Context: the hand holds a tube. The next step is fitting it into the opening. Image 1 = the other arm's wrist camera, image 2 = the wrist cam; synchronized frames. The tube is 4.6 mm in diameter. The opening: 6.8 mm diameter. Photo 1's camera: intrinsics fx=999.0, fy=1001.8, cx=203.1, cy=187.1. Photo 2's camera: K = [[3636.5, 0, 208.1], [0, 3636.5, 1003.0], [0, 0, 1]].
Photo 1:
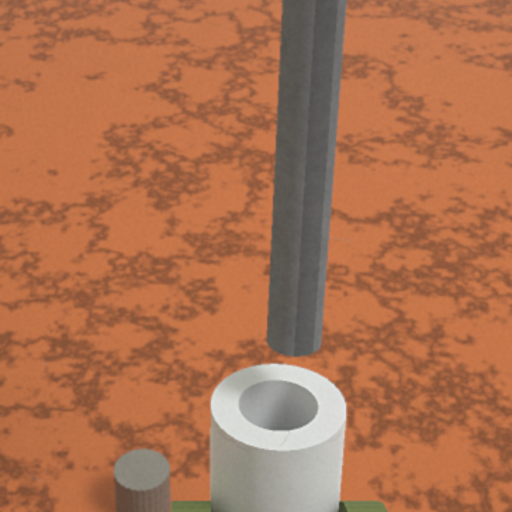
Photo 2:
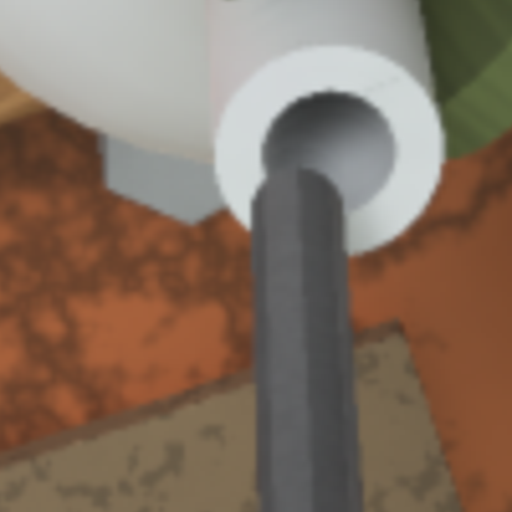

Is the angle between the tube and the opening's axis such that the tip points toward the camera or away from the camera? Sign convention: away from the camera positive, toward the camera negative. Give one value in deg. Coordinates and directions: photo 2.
0
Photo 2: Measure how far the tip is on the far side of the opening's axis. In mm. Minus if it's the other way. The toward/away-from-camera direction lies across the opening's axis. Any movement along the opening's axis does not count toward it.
0.1
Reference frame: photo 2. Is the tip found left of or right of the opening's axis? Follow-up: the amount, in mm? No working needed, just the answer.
Left, 1.8 mm
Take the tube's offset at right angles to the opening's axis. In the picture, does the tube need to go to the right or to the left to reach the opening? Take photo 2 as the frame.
It needs to go to the right.
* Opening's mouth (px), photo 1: (278, 404)
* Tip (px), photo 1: (293, 340)
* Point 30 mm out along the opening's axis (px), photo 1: (292, 66)
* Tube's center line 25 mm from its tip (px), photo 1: (311, 50)
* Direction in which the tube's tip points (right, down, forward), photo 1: [-0.01, 0.91, 0.42]
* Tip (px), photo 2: (297, 210)
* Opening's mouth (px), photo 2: (328, 154)
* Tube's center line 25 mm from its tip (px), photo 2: (309, 472)
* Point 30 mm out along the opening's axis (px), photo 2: (364, 454)
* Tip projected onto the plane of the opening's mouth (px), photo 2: (292, 161)
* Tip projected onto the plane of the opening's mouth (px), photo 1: (291, 394)
